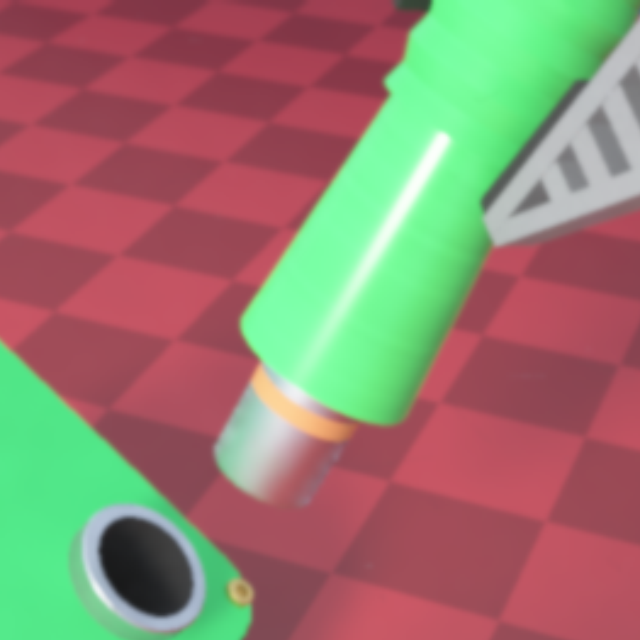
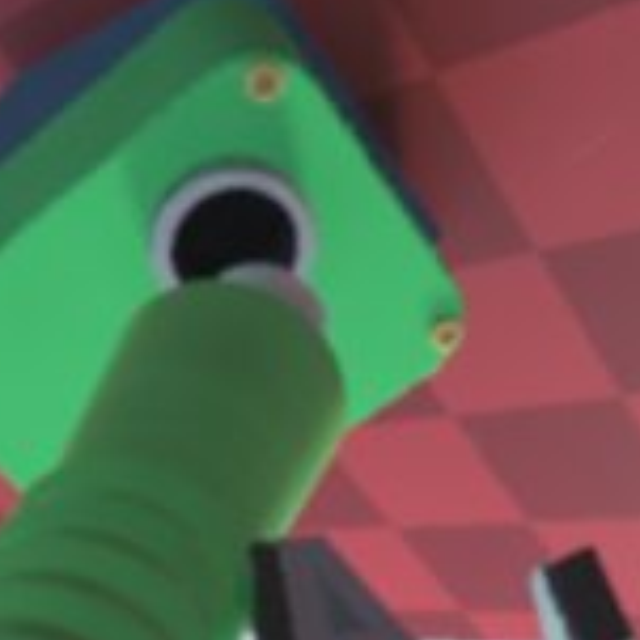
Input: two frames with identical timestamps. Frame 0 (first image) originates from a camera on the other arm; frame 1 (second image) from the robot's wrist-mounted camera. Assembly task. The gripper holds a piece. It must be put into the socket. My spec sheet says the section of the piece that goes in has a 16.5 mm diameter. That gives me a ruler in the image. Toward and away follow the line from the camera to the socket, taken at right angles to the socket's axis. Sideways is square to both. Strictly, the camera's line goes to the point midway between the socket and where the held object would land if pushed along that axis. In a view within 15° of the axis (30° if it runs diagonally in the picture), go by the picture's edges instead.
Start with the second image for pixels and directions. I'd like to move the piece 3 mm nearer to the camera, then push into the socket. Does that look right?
No. That move goes the wrong way. Tilt the piece's tail end 19° to the right and 10° further from the camera, pivoting on its tip. Move the piece 3 mm further from the camera. Then slide it straight in.
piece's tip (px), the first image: (261, 475)
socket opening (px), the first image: (147, 566)
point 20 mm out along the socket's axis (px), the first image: (215, 507)
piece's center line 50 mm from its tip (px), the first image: (443, 164)
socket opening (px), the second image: (235, 250)
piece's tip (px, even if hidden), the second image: (264, 326)
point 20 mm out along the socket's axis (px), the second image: (256, 313)
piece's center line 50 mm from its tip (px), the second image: (143, 545)
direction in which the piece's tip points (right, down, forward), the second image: [0.27, -0.56, 0.79]
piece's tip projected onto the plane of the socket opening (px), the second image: (232, 232)
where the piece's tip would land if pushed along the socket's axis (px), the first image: (159, 563)

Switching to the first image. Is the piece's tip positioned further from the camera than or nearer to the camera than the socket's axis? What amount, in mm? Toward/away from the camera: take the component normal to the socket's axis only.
further, 3 mm

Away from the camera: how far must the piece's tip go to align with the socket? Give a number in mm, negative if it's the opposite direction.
-3
